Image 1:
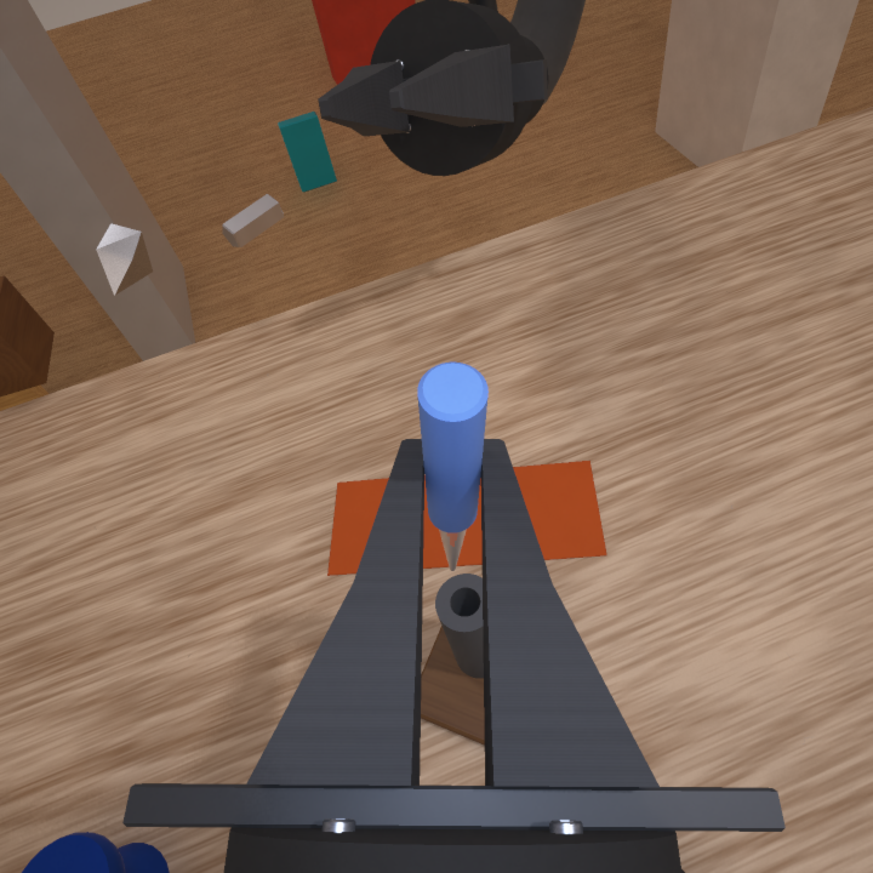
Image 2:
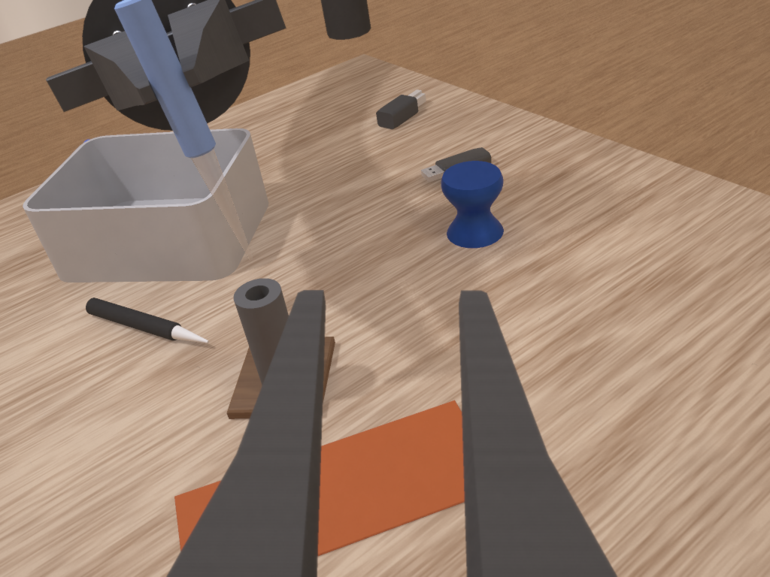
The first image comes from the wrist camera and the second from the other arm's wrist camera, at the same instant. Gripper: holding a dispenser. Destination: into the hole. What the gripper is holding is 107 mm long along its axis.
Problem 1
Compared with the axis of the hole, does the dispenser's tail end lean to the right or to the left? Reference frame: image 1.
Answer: right

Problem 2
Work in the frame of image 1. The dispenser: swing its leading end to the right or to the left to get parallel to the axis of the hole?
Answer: right

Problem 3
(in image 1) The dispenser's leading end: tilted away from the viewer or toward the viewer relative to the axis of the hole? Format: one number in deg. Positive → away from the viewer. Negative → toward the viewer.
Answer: 10

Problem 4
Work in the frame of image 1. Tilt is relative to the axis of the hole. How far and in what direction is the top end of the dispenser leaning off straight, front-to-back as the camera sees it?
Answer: 10° toward the camera

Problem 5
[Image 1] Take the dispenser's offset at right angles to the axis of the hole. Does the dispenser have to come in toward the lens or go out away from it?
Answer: in
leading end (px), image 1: [452, 568]
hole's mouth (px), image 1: [465, 601]
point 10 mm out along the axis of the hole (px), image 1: [461, 590]
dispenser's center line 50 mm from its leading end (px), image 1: [452, 510]
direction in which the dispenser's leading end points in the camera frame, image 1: [0.01, 0.48, 0.88]
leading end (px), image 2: [251, 258]
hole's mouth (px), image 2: [257, 292]
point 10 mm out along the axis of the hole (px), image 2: [251, 274]
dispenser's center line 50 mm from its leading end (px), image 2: [200, 150]
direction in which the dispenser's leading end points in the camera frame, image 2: [0.29, 0.81, 0.52]
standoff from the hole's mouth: 20.1 mm
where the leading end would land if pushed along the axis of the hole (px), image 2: [262, 296]
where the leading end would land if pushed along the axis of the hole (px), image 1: [460, 592]

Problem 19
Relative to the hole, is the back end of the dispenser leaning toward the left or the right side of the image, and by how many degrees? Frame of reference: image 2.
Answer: Toward the left side, 7 degrees

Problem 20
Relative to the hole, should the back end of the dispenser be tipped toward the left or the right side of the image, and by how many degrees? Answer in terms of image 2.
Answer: Toward the right side, 7 degrees
